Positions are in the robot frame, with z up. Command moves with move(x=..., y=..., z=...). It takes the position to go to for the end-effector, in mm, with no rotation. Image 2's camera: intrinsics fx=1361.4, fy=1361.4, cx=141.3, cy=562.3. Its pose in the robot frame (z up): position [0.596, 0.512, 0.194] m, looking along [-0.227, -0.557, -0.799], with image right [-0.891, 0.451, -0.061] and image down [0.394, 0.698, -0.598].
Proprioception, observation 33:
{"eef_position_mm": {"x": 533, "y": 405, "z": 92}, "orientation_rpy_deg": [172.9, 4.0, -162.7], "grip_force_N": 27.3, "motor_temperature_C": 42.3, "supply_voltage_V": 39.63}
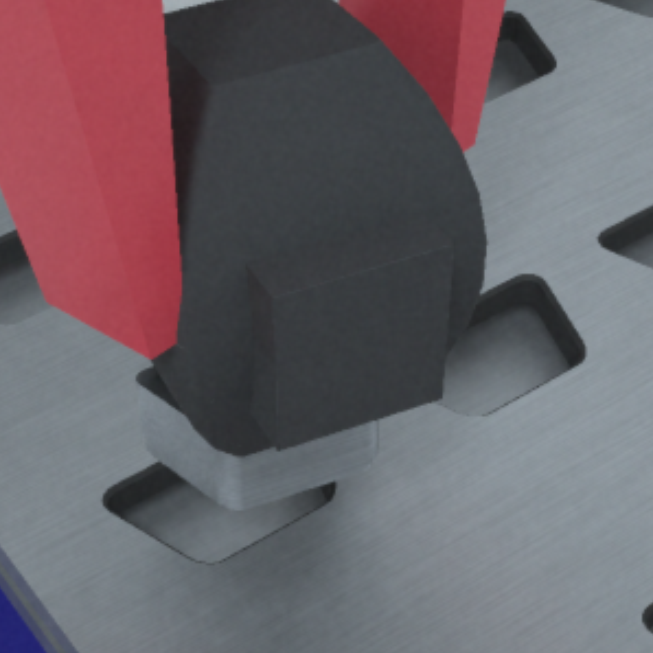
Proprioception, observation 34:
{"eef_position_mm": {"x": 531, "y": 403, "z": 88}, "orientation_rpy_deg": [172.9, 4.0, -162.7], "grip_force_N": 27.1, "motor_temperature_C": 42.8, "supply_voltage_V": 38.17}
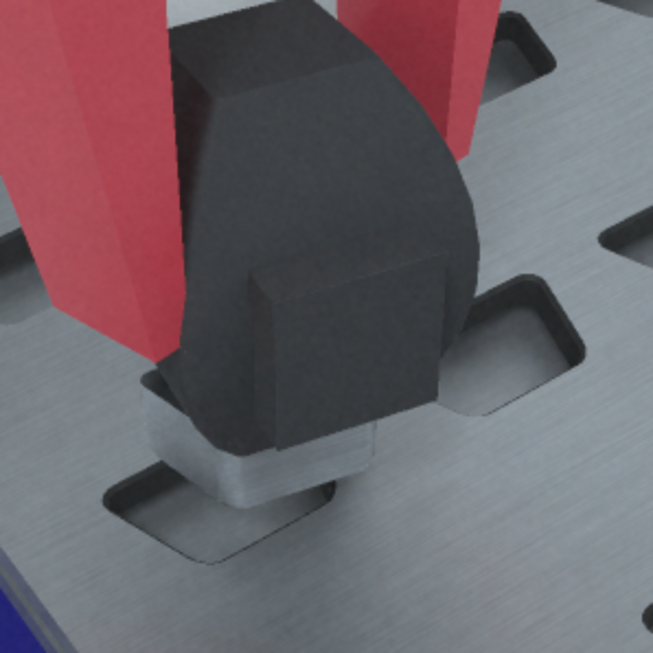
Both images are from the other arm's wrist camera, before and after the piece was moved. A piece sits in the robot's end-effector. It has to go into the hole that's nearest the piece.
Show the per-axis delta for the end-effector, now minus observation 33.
{"x": -2, "y": -2, "z": -4}
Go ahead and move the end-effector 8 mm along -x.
move(x=523, y=403, z=88)
